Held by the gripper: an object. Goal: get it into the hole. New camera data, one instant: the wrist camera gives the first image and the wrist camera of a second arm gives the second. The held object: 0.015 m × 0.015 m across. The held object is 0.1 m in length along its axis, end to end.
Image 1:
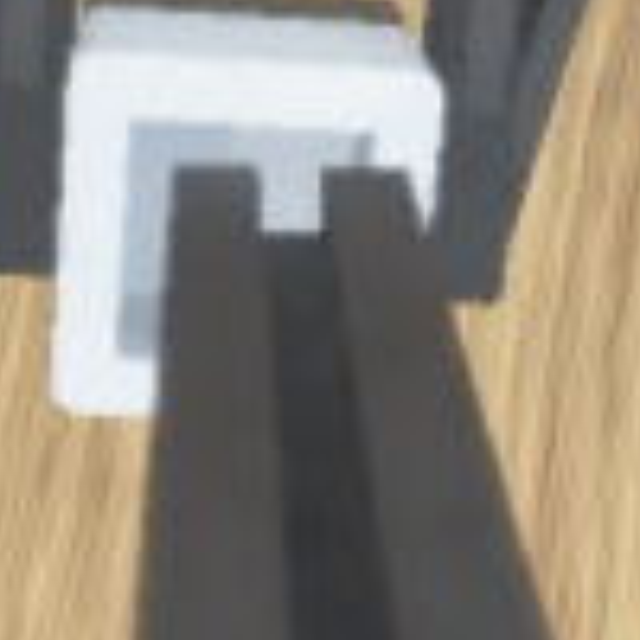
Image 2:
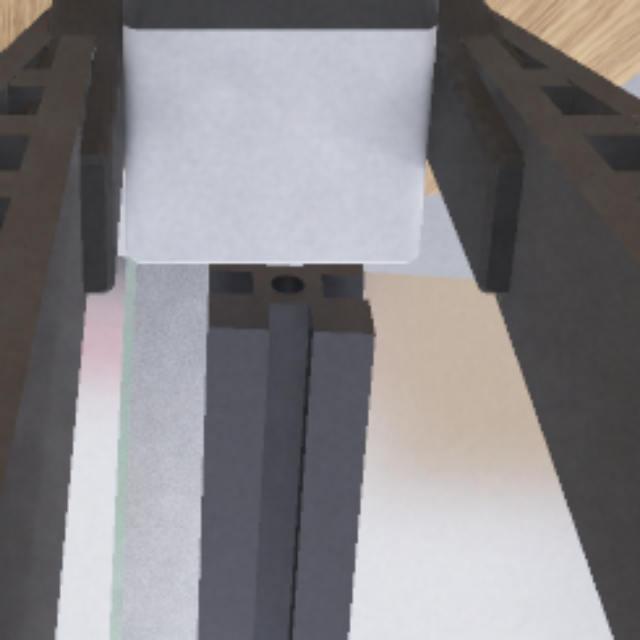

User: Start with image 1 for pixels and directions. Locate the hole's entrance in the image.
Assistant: (243, 247)
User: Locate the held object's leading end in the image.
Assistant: (286, 281)
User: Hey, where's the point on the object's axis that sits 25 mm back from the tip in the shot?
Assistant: (295, 380)
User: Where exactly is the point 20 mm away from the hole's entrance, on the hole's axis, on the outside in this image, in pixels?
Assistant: (251, 317)
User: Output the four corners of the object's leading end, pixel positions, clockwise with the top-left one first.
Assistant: (172, 162), (409, 167), (397, 397), (167, 392)
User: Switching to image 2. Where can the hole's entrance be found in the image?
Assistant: (263, 194)
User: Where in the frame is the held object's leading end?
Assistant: (287, 284)
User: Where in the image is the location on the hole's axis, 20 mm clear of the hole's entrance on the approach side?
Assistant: (258, 375)
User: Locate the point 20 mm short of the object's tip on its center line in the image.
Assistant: (277, 455)
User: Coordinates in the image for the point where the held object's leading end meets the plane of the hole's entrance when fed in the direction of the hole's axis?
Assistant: (291, 194)
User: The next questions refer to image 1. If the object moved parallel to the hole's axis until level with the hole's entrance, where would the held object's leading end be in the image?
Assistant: (281, 249)
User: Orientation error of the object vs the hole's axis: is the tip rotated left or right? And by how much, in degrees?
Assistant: 1° right
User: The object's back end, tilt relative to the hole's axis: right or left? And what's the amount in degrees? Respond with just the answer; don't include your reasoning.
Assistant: 1° left
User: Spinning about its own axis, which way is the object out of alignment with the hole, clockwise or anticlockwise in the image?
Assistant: It's out anticlockwise.
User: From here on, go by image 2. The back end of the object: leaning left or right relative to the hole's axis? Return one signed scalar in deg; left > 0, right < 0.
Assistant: 1
